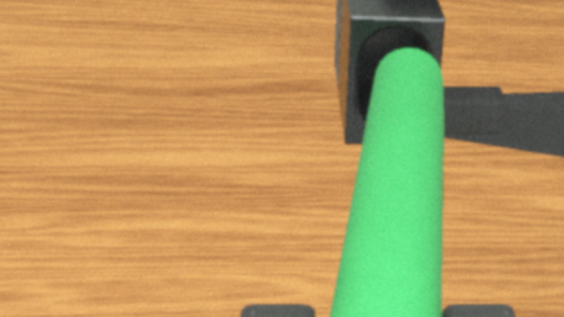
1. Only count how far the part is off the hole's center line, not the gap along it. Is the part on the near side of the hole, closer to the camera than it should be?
No
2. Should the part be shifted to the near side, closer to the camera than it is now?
Yes
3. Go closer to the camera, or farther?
Closer.
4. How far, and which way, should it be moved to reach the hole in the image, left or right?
2.4 mm left
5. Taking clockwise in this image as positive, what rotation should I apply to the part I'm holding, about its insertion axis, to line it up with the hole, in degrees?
+6°
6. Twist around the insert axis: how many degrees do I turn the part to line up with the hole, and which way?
6°, clockwise
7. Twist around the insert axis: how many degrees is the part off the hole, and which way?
6°, counterclockwise
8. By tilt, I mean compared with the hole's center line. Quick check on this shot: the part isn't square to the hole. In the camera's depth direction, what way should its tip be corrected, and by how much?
Toward the camera, 6°
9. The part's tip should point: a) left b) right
a
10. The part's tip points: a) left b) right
b
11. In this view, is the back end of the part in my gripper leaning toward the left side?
Yes
